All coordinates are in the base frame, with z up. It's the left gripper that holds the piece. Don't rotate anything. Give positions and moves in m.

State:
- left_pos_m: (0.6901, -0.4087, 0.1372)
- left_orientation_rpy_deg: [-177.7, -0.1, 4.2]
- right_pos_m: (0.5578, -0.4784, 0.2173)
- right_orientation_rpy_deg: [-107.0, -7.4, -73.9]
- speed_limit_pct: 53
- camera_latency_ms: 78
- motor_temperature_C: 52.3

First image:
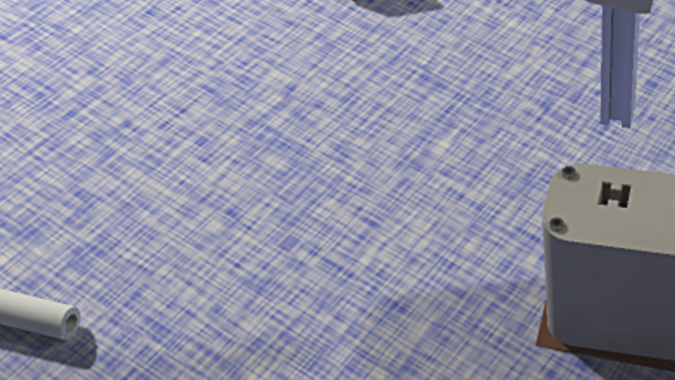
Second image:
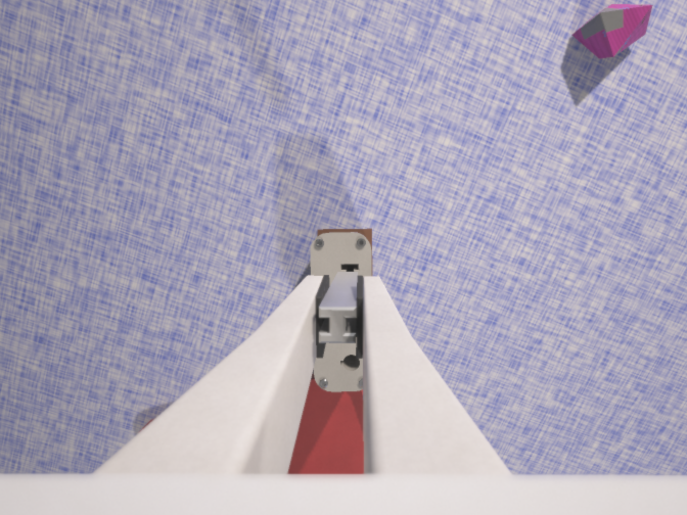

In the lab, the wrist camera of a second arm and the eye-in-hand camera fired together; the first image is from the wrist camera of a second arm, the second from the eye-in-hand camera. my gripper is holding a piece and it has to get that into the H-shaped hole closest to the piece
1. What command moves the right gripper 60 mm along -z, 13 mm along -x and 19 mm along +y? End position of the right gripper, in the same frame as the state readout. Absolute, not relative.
(0.5448, -0.4594, 0.1573)

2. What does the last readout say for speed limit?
53%
